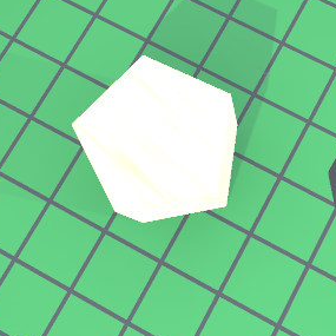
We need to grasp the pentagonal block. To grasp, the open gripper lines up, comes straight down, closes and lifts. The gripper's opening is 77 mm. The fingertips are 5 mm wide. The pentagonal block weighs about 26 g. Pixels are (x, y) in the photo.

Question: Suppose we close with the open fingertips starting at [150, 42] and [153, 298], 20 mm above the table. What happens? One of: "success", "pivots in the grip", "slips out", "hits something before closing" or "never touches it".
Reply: success
